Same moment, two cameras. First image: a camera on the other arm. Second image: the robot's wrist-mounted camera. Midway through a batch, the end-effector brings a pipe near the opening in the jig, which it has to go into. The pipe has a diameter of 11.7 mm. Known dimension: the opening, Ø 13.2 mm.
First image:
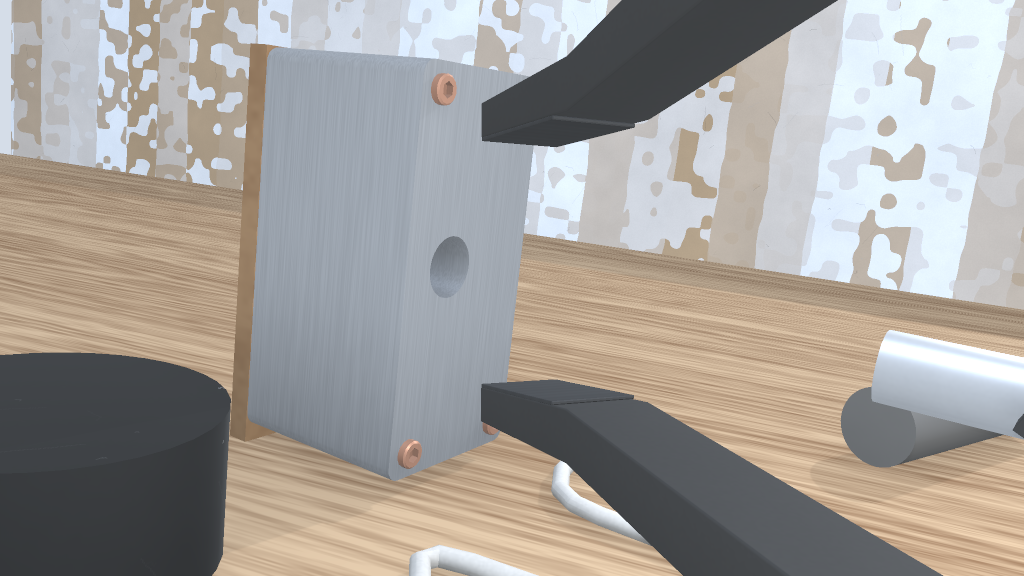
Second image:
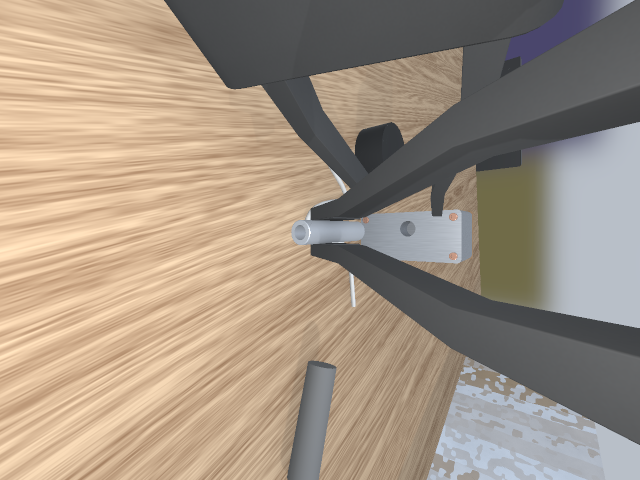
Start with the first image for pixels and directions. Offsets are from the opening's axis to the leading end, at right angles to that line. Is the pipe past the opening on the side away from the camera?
Yes
